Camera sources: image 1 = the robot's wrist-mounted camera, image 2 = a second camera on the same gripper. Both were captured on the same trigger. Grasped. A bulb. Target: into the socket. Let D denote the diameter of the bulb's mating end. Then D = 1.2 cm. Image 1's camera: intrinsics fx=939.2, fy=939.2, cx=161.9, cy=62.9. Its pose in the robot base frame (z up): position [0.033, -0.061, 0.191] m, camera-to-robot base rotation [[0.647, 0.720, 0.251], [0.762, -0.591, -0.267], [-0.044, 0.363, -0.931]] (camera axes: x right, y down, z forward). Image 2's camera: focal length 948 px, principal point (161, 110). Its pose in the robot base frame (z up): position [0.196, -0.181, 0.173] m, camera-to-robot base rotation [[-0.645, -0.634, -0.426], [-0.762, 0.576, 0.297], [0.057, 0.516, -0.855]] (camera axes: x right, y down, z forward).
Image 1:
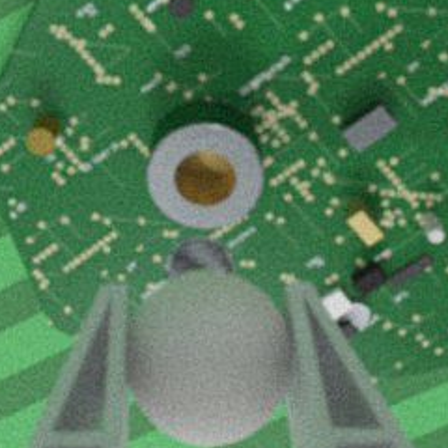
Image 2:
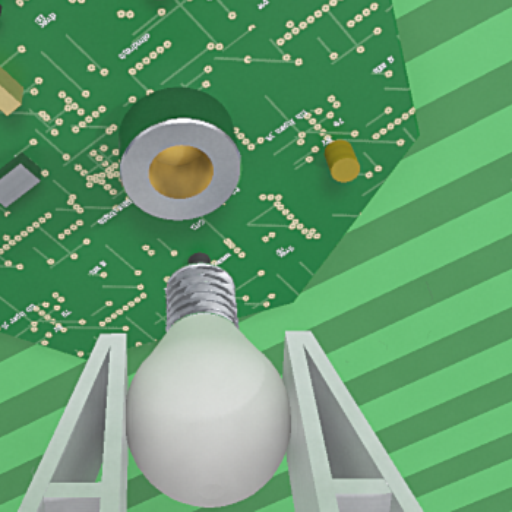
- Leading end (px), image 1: (200, 264)
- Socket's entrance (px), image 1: (205, 178)
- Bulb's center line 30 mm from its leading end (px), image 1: (209, 369)
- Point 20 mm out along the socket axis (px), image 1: (204, 229)
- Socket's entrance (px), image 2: (181, 172)
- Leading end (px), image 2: (199, 286)
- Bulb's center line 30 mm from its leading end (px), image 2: (208, 435)
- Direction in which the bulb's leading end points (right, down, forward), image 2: [-0.01, -0.57, 0.82]
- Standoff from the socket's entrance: 33 mm
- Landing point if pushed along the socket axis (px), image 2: (184, 175)
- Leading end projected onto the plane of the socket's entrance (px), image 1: (201, 175)
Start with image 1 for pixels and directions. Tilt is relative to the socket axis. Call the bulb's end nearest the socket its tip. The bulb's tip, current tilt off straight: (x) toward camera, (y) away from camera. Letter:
y
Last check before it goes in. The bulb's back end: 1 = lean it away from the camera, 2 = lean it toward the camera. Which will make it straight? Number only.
1
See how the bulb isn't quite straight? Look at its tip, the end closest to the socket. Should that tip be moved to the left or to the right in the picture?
Right
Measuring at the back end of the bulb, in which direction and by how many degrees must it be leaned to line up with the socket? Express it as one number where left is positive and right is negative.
+3°
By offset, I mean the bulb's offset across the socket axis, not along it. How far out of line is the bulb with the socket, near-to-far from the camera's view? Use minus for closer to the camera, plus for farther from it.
-1 mm
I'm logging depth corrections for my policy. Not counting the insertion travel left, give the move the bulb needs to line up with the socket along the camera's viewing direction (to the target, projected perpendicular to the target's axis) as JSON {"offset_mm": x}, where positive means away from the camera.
{"offset_mm": 1}
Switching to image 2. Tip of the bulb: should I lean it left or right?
Left.
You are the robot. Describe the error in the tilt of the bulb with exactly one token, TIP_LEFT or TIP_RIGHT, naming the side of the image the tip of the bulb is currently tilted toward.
TIP_RIGHT
